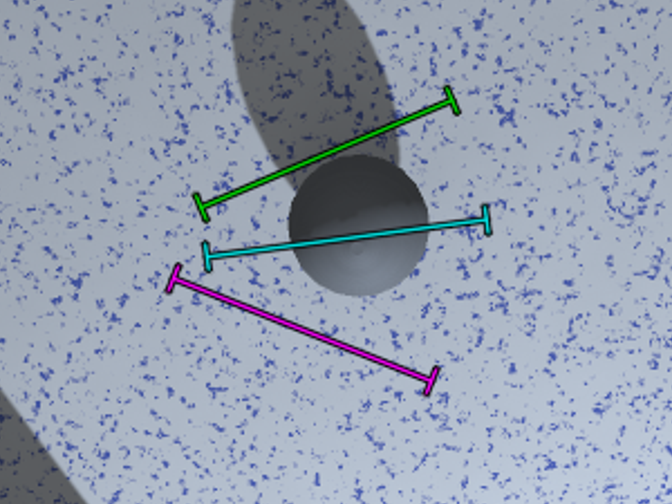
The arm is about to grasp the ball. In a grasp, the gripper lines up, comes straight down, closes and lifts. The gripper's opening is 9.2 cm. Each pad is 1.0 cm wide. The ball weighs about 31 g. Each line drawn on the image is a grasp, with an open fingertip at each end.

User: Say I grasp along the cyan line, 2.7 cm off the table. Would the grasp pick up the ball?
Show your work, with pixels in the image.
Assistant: Open fingertips: (207, 256) and (486, 219)
Way in: clear.
The fingers overlap it by 2.0 cm from their tips.
Width at the pads: 4.4 cm
Once gripped, the pads press on it about 10° from head-on.
Weight: about 31 g
Center of mass: (358, 225), 0.3 cm horizontally from the middle of where it's gripped
The pads can hold that.
Answer: Yes
